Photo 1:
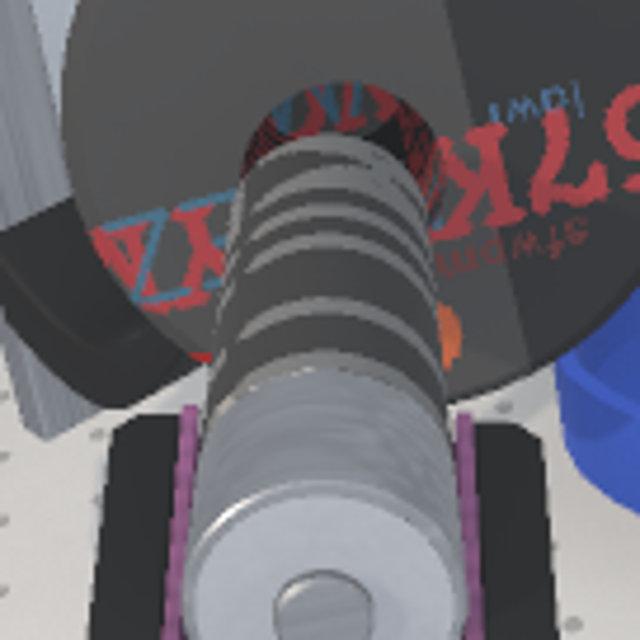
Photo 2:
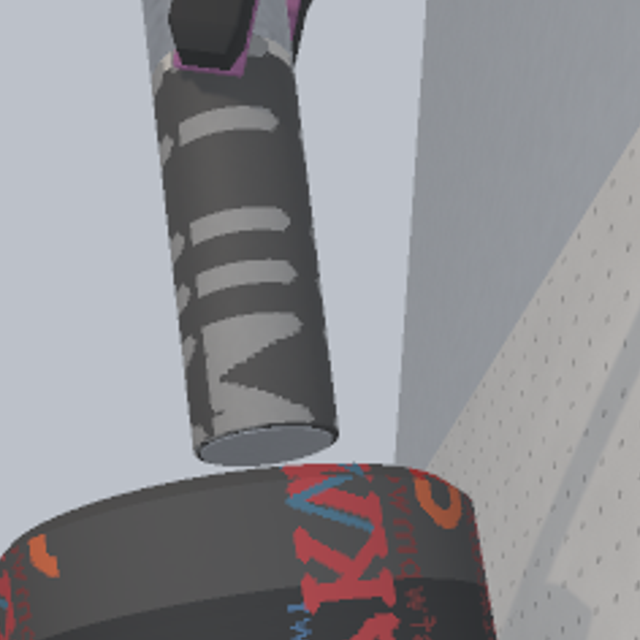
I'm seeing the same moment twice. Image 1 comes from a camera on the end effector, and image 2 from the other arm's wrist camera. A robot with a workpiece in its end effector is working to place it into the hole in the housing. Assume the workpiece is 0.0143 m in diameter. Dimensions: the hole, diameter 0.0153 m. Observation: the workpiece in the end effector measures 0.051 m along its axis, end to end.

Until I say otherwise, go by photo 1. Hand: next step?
Swing the workpiece's tail end 2° right and 2° closer to the camera, pivoting on its tip. Shift the workpiece 1.4 mm right and 1.0 mm closer to the camera. Then slide it straight in.

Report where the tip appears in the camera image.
x=328, y=227

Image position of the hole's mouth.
x=343, y=182

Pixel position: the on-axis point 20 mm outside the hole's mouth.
x=355, y=279

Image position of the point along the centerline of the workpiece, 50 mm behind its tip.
x=324, y=609

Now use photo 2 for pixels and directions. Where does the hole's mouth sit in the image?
x=267, y=521

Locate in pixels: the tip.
x=266, y=448

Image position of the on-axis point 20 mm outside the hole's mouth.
x=237, y=327

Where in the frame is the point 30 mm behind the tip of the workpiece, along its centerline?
x=231, y=151

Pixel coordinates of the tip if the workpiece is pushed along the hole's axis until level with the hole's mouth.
x=277, y=516

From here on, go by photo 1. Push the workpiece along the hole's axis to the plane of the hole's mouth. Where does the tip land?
x=325, y=196
